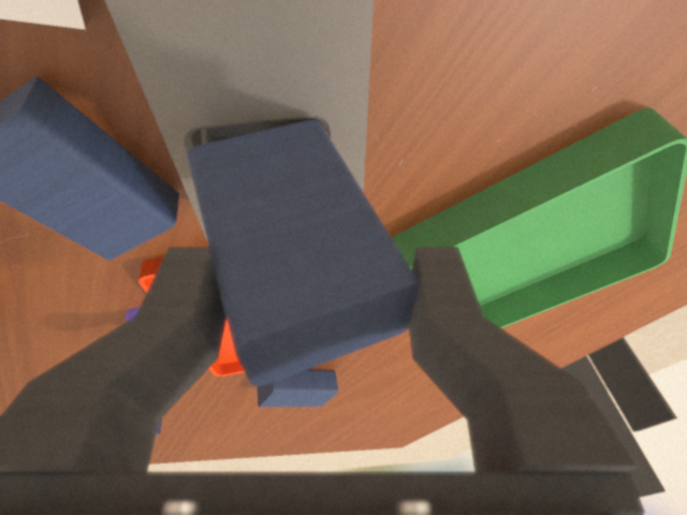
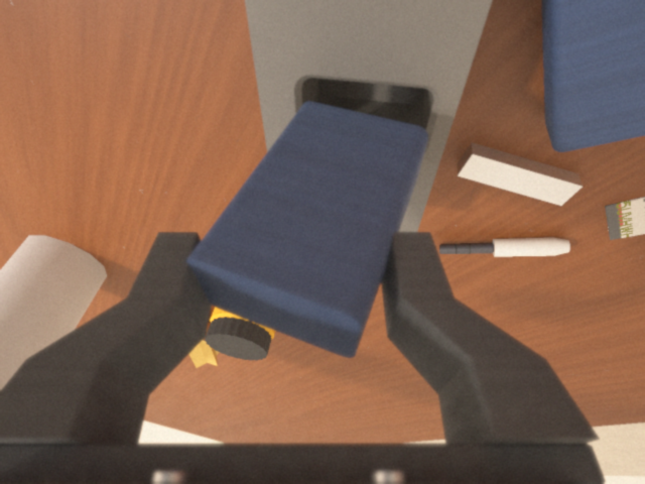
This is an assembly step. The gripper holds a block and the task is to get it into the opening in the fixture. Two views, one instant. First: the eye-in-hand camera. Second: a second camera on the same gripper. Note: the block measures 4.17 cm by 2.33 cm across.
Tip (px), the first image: [261, 163]
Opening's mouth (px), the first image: [262, 158]
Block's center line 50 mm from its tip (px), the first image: [312, 285]
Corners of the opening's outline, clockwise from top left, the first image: [187, 134], [323, 120], [326, 178], [208, 192]
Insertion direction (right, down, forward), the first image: [-0.18, -0.78, 0.60]
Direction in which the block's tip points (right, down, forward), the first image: [-0.37, -0.73, 0.57]
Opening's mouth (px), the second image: [363, 119]
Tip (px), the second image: [360, 144]
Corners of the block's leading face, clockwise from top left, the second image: [300, 99], [431, 128], [415, 186], [303, 156]
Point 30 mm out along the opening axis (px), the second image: [352, 181]
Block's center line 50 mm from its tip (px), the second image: [299, 260]
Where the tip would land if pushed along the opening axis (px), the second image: [362, 129]
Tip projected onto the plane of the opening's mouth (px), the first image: [260, 148]
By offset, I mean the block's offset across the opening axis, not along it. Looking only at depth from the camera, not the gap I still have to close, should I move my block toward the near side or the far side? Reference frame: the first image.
Toward the far side.
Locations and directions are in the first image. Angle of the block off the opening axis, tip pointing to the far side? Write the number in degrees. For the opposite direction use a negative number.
1
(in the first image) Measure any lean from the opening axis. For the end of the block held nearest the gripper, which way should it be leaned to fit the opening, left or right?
left
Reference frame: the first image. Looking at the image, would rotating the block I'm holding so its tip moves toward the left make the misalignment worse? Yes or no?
Yes
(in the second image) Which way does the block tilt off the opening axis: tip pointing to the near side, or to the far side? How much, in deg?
Near side, 1°
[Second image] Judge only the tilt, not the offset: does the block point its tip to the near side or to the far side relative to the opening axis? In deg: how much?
Near side, 1°
